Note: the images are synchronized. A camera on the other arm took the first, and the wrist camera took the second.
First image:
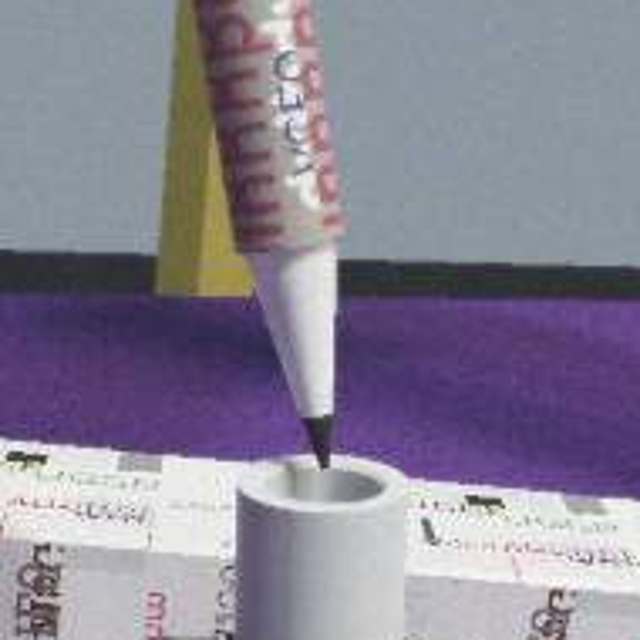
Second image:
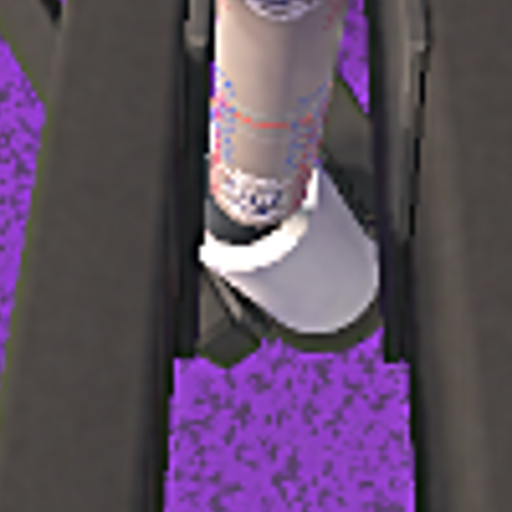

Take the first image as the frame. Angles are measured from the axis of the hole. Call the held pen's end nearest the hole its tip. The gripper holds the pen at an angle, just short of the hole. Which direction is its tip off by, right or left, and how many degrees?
Right, 11 degrees
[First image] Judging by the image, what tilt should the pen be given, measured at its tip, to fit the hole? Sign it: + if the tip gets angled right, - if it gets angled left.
-11°
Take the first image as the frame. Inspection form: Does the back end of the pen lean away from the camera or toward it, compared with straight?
The back end leans 6° away from the camera.
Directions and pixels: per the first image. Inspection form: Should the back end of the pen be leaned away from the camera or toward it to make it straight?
The back end should be leaned 6° toward the camera.
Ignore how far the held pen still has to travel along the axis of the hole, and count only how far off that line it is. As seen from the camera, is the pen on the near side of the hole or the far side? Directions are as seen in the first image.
far
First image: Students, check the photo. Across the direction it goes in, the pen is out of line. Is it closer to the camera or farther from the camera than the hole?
Farther
